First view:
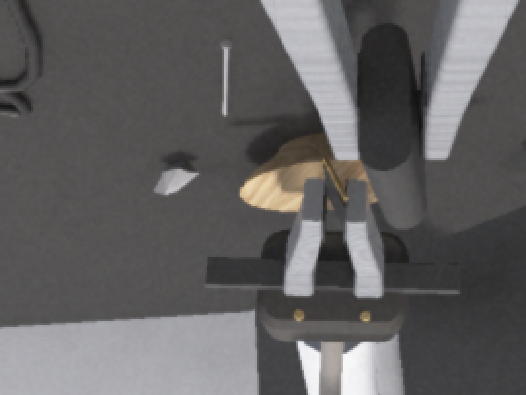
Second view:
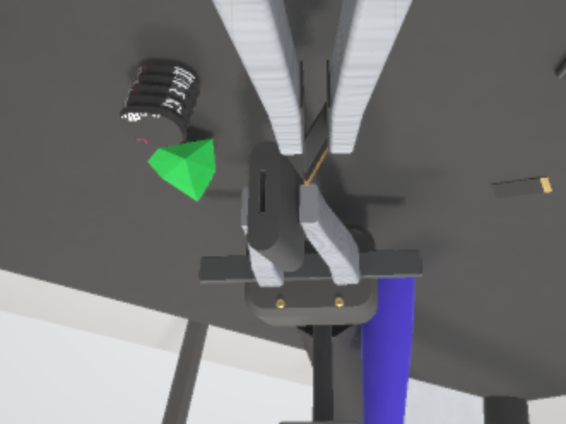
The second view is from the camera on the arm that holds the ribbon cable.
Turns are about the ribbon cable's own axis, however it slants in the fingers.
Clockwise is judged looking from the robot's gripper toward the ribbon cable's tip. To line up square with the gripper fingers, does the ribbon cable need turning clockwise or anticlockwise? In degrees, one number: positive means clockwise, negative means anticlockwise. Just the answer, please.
-28

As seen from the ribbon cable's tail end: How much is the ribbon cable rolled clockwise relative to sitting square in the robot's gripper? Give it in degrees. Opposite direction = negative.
+28

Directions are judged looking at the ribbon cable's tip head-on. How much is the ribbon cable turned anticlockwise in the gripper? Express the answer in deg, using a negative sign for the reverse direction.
+28
